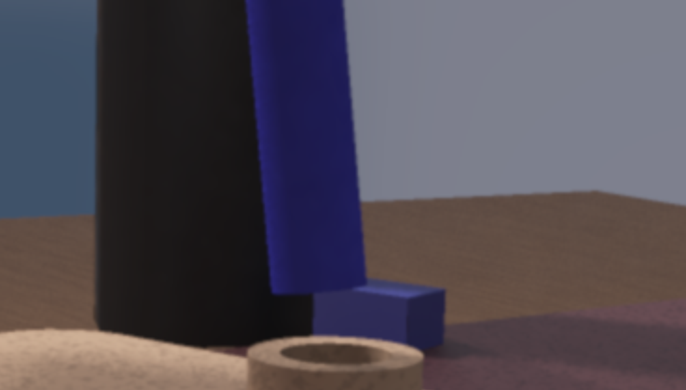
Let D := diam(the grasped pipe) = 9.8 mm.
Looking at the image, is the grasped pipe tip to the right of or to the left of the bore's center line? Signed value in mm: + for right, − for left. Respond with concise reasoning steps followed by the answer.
Tip at (320, 288), bore at (336, 353)
Gap along the axis ≈ 6.8 mm
Pushed straight in, it lands at (317, 352)
Its miss has a component of 18.5 px left
Scale that way ≈ 9.68 px/mm
Offset = 18.5 / 9.68 = 1.9 mm
So: -1.9

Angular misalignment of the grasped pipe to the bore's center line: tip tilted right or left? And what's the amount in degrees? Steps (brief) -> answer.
Tip at (320, 288)
20 mm back along its center line: (303, 96)
If it were straight, that would be at (326, 97)
The difference has a component of 23.0 px left
At about 9.88 px/mm, that's 23.0 / 9.88 = 2.3 mm
Its rear end leans asin(2.3 / 20) = 7° that way, so its tip points right
So: right, 7°

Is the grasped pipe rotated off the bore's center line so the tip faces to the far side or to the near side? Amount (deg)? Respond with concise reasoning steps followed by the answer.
If it were straight, the grasped pipe would be seen about 80° from end-on
It's seen about 85° from end-on
Its rear end leans 85 - 80 = 5° to the far side, so its tip points to the near side
So: near side, 5°
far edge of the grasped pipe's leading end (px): (320, 284)
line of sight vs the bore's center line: 79°
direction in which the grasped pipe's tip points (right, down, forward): [0.06, 0.99, 0.11]
